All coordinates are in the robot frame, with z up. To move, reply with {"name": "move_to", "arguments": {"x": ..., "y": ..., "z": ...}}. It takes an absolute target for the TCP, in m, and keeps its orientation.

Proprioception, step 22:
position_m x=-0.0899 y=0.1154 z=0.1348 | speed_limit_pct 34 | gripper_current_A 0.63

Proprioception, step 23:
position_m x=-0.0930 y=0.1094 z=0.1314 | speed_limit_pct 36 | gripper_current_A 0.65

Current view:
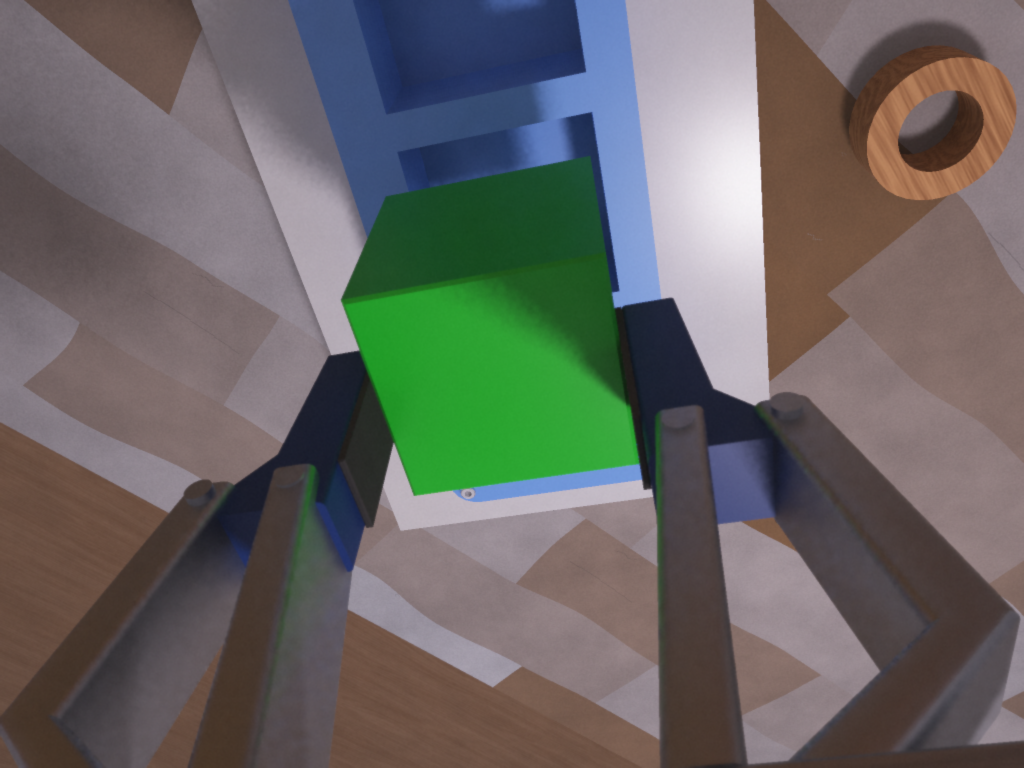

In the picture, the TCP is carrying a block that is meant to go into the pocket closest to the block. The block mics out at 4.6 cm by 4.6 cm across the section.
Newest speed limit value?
36%
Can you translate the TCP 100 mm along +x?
{"name": "move_to", "arguments": {"x": 0.0070, "y": 0.1094, "z": 0.1314}}
